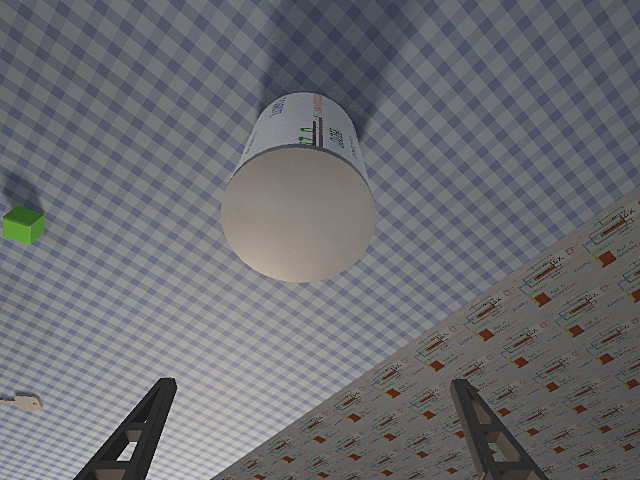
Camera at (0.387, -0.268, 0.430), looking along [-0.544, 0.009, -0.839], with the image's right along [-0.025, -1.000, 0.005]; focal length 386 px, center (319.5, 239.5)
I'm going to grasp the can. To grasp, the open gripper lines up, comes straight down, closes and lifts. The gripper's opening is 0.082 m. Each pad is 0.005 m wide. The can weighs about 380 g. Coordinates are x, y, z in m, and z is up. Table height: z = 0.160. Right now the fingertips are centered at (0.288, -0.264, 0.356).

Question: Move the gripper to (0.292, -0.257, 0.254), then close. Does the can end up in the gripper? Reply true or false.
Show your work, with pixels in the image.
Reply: Open fingertips: (221, 208) and (380, 210)
Their height above the table: 0.094 m
Way in: clear.
The fingers overlap it by 0.016 m from their tips.
Width at the pads: 0.073 m
Once gripped, the pads press on it head-on.
Weight: about 380 g
Center of mass: (302, 175), 0.001 m horizontally from the middle of where it's gripped
The pads can hold that.
Answer: true

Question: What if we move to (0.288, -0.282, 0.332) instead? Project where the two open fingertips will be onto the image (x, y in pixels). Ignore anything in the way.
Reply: (248, 322) and (480, 323)

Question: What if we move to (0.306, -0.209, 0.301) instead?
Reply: (68, 237) and (276, 239)

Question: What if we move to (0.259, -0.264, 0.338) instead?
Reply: (208, 391) and (424, 392)

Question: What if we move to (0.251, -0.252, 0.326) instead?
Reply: (189, 378) and (386, 379)

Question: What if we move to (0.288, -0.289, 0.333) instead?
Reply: (267, 324) and (502, 326)
